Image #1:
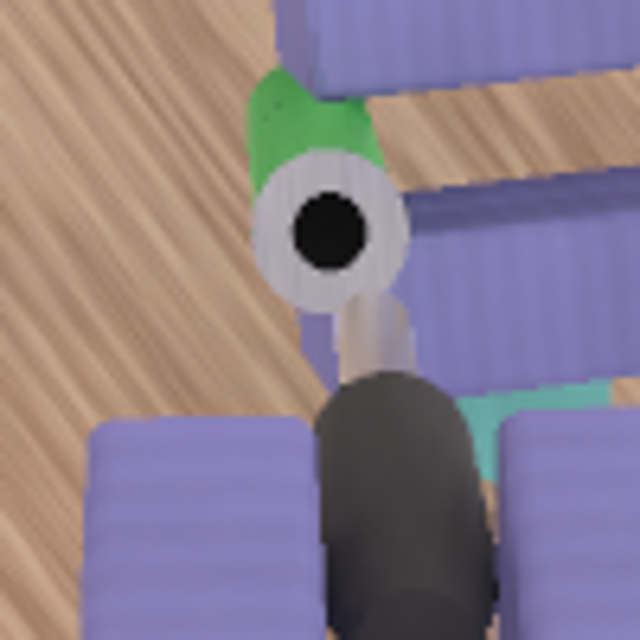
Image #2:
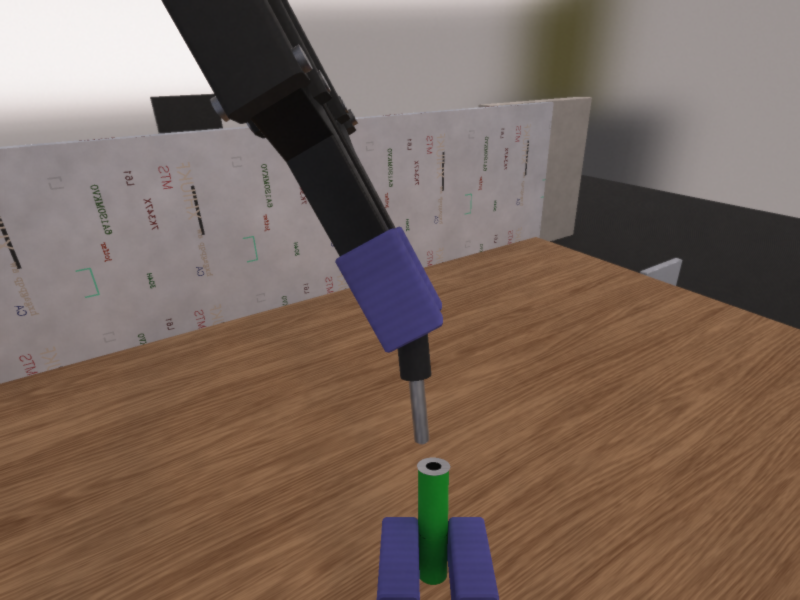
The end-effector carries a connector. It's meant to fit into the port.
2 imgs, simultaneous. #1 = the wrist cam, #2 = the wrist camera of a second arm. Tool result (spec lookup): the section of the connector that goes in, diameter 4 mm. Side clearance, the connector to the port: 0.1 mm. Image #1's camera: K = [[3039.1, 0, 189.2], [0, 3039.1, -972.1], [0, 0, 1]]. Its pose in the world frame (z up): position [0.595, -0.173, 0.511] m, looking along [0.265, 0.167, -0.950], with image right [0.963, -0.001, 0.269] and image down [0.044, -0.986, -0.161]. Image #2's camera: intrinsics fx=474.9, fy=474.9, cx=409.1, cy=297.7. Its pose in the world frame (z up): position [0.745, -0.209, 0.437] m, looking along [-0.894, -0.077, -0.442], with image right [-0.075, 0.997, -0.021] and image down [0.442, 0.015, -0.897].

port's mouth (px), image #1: (329, 231)
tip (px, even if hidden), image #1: (372, 324)

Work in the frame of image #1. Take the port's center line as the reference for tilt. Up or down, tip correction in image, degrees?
Down 5°

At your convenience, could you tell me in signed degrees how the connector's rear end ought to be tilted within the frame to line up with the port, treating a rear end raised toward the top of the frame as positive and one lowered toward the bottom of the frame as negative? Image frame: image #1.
+5°
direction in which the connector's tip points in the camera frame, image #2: [0.09, 0.98, 0.17]
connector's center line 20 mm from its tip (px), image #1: (393, 474)

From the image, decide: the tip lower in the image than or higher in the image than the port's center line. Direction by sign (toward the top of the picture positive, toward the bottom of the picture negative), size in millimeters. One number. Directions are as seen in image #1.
-3

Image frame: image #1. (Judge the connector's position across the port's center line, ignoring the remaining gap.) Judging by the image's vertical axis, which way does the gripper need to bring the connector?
Up
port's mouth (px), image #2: (433, 466)
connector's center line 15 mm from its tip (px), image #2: (416, 387)
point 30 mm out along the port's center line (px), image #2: (434, 358)
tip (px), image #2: (422, 441)
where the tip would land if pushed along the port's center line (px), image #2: (421, 469)
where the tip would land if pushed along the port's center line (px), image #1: (363, 288)
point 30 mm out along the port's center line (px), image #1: (360, 376)

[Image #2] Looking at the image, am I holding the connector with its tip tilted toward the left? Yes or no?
No
